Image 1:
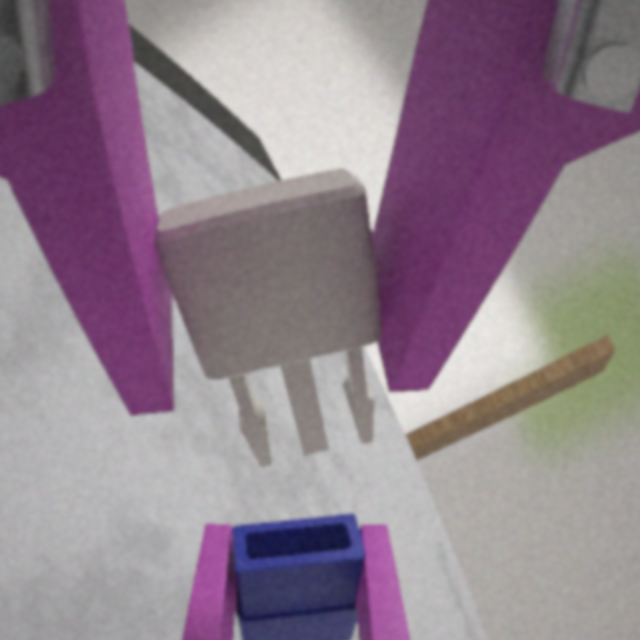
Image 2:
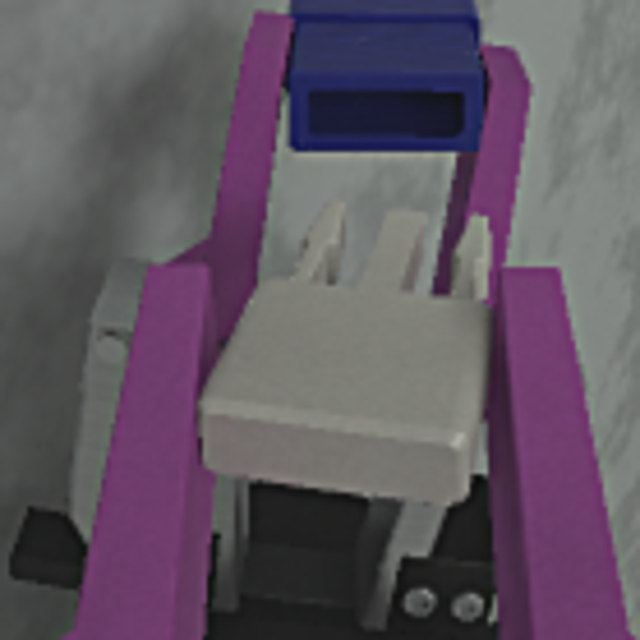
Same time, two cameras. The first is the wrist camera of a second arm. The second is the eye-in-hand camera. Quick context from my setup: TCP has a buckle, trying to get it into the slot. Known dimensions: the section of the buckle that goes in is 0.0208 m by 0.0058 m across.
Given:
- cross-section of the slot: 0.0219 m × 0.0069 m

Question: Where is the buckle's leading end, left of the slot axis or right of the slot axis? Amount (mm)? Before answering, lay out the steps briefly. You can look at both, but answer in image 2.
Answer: Tip at [407, 230], slot at [385, 113]
Gap along the axis ≈ 30.6 mm
Pushed straight in, it lands at [399, 123]
Its miss has a component of 13.5 px right
Scale that way ≈ 7.28 px/mm
Offset = 13.5 / 7.28 = 1.9 mm
Final answer: right, 1.9 mm
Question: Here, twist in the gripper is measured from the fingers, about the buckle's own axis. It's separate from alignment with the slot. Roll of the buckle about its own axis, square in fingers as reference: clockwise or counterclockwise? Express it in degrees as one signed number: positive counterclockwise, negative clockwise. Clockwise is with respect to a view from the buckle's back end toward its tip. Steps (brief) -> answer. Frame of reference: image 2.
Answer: Across its tip, its midline runs from [328, 222] to [487, 238]
Square in the fingers, that would run from [328, 222] to [487, 238]
So it's rolled about 0°
Final answer: 0
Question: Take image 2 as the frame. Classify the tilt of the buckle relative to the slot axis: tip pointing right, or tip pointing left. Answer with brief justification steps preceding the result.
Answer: Tip at [407, 230]
30 mm back along its center line: [355, 379]
If it were straight, that would be at [417, 382]
The difference has a component of 61.9 px left
At about 10.58 px/mm, that's 61.9 / 10.58 = 5.9 mm
Its back end leans asin(5.9 / 30) = 11° that way, so its tip points right
Final answer: right
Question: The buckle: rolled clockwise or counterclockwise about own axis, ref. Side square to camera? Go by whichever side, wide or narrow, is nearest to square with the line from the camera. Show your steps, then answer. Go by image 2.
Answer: Across its tip, its midline runs from [328, 222] to [487, 238]
Square to the camera, that would run from [330, 204] to [483, 256]
So it's rolled about 15° counterclockwise
Final answer: counterclockwise
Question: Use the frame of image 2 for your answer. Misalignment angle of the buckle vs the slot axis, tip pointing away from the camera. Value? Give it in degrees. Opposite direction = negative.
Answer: +1
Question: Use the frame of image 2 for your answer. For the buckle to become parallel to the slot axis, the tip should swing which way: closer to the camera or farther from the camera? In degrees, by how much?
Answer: closer, 1°
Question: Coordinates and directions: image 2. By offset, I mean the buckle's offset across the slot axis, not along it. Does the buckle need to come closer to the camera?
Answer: Yes.
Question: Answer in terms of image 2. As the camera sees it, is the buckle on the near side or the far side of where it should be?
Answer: the far side
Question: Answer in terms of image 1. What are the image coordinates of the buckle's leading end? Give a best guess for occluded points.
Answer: [314, 442]
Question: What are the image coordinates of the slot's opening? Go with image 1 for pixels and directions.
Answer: [298, 540]
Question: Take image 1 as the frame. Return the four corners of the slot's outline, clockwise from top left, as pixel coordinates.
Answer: [244, 532], [346, 521], [352, 548], [247, 560]
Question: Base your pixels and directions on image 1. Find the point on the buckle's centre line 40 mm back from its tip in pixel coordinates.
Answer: [259, 214]
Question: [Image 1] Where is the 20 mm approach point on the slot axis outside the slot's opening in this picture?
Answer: [299, 478]
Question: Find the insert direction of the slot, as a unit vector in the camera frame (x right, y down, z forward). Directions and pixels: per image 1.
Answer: [-0.02, 0.67, 0.74]
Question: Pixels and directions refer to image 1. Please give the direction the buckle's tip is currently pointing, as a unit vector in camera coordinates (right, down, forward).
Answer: [0.18, 0.64, 0.75]
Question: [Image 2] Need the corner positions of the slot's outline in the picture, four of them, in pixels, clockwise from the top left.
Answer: [305, 89], [466, 91], [464, 137], [305, 135]
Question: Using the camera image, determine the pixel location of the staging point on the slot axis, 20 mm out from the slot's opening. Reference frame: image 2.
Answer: [388, 178]
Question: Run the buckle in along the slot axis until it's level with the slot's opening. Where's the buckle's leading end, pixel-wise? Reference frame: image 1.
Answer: [308, 545]
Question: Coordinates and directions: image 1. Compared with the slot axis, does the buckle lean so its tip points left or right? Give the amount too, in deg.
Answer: right, 11°
